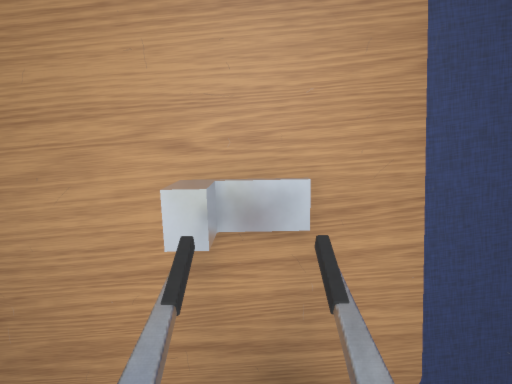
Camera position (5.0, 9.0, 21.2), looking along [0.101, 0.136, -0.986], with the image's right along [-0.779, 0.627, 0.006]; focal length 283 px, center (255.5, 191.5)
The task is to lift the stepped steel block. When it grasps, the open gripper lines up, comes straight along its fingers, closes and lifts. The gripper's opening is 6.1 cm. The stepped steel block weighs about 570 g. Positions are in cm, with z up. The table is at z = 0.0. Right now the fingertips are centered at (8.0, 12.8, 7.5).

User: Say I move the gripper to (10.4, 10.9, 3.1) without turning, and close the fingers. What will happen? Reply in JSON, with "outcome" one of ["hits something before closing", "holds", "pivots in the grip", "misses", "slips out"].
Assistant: {"outcome": "holds"}
